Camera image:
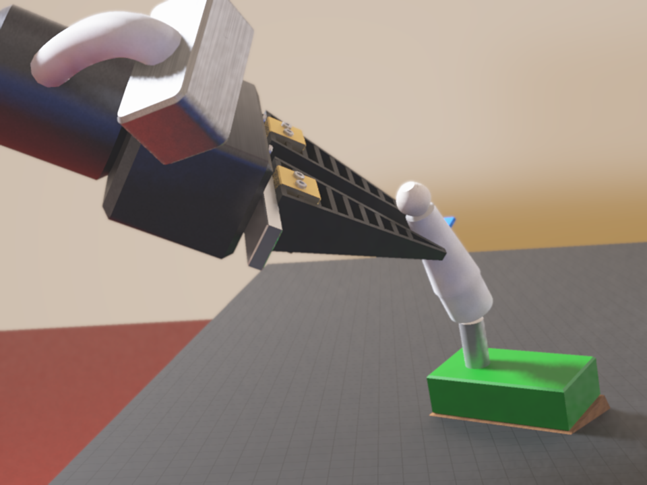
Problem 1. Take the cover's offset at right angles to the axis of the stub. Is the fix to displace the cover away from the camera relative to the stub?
Yes
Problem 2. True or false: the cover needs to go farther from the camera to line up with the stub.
True
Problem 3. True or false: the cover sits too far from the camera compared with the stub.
False
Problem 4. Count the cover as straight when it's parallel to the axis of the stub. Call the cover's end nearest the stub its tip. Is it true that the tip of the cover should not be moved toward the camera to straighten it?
No
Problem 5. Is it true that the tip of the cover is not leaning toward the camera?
Yes
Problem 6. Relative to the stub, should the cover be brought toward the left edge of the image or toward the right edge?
It should be brought toward the left edge.
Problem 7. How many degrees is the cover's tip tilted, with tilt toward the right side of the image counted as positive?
15°
